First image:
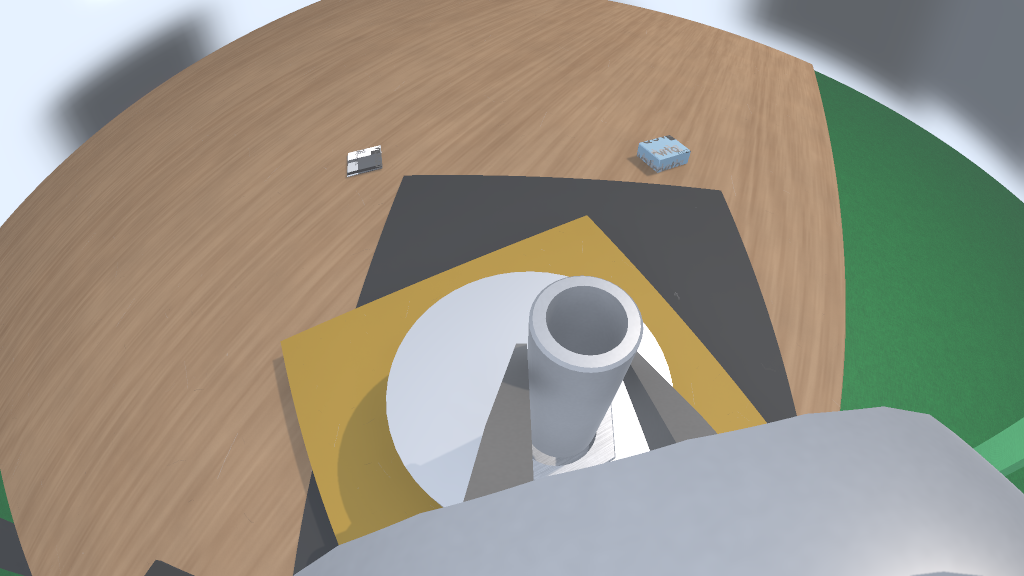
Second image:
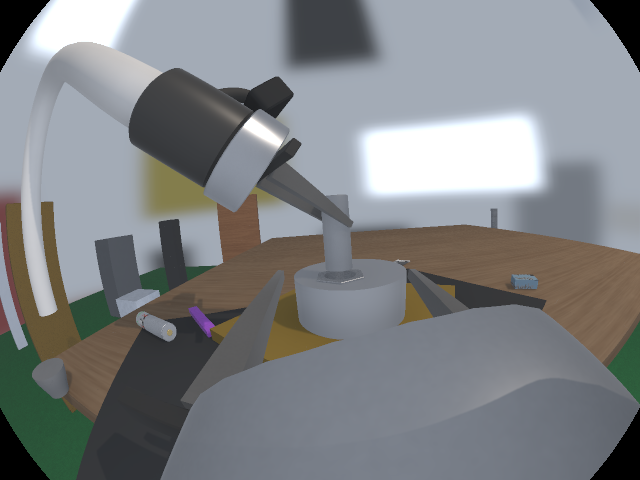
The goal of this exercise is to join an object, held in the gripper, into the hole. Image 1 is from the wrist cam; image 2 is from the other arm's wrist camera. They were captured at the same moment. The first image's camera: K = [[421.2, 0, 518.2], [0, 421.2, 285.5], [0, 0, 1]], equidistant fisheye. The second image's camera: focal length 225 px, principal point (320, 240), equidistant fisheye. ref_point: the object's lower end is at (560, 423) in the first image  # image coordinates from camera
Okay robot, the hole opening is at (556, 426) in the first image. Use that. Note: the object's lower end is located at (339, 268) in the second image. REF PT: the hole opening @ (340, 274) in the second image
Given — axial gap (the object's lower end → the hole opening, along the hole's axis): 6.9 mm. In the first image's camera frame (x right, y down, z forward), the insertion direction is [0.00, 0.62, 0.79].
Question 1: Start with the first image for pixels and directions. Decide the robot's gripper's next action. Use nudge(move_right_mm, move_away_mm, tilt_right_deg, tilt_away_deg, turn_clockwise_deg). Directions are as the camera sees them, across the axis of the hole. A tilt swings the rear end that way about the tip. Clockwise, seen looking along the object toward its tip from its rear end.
nudge(-1.2, 1.0, 0, 0, 0)
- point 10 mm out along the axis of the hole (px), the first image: (558, 417)
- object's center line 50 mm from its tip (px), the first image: (578, 354)
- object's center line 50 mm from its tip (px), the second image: (335, 213)
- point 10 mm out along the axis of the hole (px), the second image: (339, 264)
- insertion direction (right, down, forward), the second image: [0.08, 0.99, 0.12]
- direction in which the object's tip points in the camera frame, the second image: [0.08, 0.99, 0.12]
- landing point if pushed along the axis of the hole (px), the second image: (339, 275)
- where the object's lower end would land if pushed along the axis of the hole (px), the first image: (558, 429)
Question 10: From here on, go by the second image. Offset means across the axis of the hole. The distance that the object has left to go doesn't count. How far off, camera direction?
1.5 mm too close to the camera.
